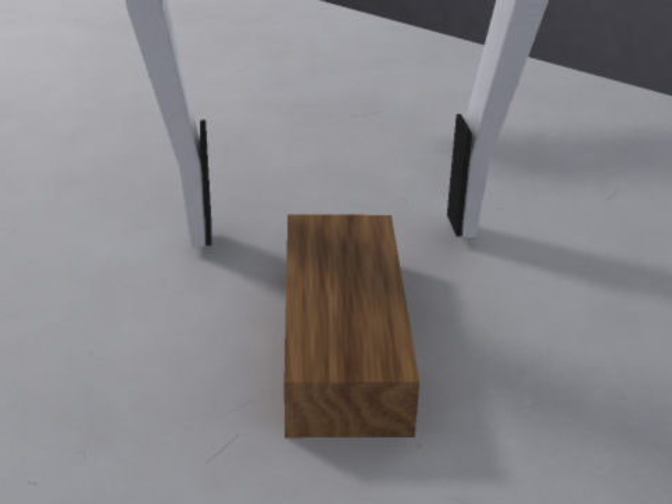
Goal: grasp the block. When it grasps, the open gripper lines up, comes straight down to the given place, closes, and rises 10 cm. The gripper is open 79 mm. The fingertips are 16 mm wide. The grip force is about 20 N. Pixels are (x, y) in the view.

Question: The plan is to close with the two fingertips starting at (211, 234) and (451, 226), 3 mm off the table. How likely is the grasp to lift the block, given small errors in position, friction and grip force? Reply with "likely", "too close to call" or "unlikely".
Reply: unlikely
